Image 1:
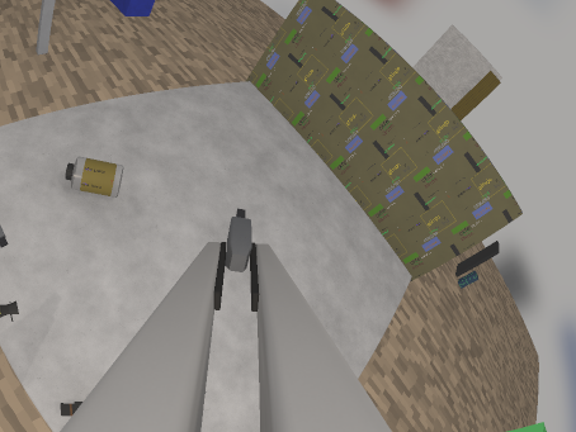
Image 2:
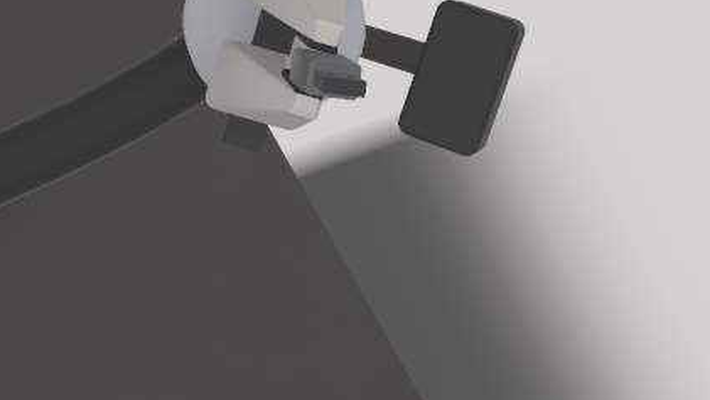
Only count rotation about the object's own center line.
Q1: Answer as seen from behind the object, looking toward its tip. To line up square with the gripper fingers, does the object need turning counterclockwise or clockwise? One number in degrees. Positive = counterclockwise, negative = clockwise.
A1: 8

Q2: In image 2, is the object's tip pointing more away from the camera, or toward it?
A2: Toward
